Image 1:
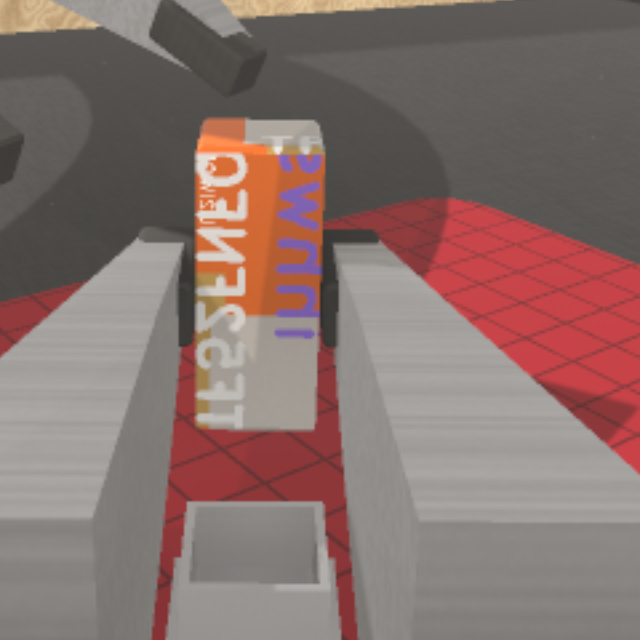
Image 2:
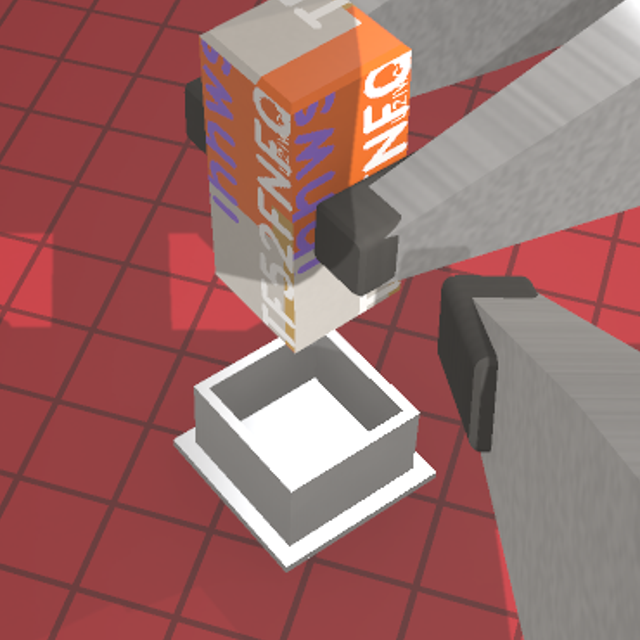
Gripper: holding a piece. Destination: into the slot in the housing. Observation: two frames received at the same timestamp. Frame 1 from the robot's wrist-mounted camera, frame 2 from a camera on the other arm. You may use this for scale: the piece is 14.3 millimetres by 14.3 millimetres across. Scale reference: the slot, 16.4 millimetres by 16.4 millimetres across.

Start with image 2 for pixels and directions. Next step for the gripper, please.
It's lined up and straight, so guide it straight in.
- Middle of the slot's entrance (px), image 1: (254, 543)
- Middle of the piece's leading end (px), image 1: (255, 405)
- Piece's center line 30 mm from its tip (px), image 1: (260, 176)
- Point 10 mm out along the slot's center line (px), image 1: (255, 477)
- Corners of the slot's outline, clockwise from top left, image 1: (196, 506), (314, 507), (319, 583), (188, 582)
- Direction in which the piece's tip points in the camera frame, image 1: [-0.02, 0.95, 0.31]
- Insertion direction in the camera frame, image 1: [-0.01, 0.94, 0.34]
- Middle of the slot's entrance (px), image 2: (305, 399)
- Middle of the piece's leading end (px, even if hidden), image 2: (307, 285)
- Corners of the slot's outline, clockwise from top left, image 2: (209, 388), (317, 326), (403, 410), (293, 478)
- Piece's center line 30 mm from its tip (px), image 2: (304, 80)
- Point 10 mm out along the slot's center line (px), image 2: (307, 344)
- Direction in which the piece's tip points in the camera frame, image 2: [0.06, 0.68, 0.73]
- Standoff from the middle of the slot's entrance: 20.4 mm
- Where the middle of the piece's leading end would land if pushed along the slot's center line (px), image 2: (302, 401)
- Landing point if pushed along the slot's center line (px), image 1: (254, 540)
